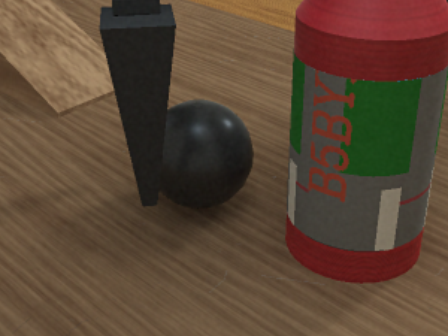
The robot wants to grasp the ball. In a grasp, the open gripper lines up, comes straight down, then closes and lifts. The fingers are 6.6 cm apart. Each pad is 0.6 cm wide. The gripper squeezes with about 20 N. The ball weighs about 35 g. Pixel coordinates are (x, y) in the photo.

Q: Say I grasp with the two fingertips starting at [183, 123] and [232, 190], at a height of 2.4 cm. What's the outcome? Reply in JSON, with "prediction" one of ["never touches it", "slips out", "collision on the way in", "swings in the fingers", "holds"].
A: {"prediction": "holds"}
